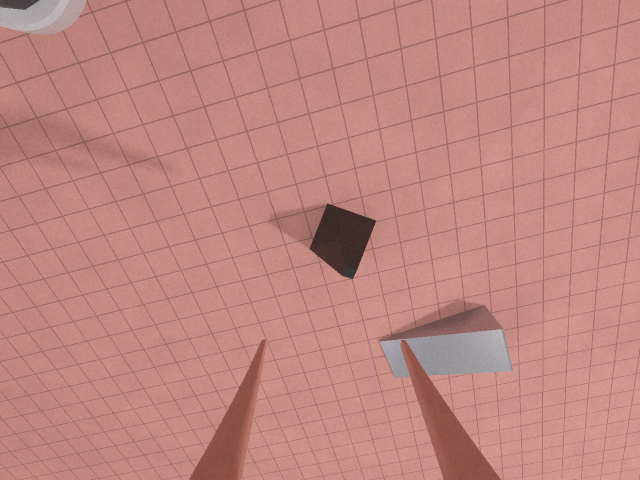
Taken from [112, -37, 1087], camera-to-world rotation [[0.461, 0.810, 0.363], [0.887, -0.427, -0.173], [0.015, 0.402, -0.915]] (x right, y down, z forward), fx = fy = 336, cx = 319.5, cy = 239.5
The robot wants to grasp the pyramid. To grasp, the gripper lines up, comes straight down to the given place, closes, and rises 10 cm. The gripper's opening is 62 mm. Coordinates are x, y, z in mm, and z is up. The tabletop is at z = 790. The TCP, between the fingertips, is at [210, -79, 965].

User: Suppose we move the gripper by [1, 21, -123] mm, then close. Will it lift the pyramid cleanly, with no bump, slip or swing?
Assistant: No.

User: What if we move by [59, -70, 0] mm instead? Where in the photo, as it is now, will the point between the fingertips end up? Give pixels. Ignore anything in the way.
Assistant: [268, 463]

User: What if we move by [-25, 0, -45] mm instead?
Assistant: [309, 255]

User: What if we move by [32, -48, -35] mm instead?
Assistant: [284, 369]

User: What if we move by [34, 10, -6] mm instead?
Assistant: [380, 373]

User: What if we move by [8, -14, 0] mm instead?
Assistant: [315, 365]

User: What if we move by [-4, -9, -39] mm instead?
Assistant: [313, 296]

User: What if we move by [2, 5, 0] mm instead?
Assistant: [346, 341]

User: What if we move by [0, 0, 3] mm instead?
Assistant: [334, 346]
